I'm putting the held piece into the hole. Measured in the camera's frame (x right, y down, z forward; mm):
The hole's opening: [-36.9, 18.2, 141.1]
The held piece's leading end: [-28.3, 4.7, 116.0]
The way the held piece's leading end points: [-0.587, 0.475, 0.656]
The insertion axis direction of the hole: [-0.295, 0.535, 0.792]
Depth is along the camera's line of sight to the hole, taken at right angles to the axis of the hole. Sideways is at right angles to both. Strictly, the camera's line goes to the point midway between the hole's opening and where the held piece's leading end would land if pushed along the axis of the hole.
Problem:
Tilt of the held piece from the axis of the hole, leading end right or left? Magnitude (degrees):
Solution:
19 degrees left
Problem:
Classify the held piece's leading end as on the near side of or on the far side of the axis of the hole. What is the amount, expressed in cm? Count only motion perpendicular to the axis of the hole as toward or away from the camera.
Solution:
0.3 cm to the near side
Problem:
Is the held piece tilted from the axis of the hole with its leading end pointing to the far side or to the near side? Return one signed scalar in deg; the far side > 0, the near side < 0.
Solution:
-2
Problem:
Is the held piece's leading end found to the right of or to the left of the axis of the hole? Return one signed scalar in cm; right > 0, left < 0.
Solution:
0.0
